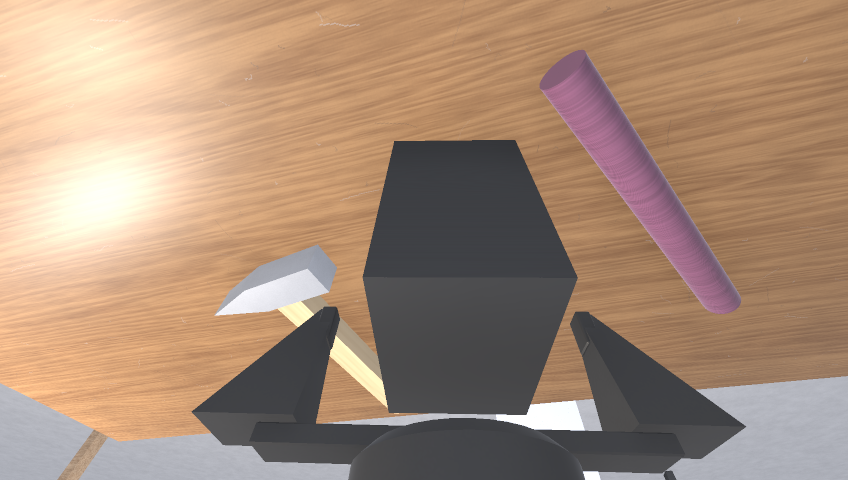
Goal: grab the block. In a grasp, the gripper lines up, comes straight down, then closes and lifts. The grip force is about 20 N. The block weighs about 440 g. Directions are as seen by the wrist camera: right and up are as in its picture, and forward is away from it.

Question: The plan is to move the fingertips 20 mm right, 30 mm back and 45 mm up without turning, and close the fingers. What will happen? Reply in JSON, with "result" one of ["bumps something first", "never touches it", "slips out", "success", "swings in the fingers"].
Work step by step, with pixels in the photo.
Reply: Open fingertips: [378, 190] and [679, 194]
Their height above the table: 71 mm
Way in: clear.
Between the pads: nothing. They close 9 mm to the side of it.
Answer: {"result": "never touches it"}
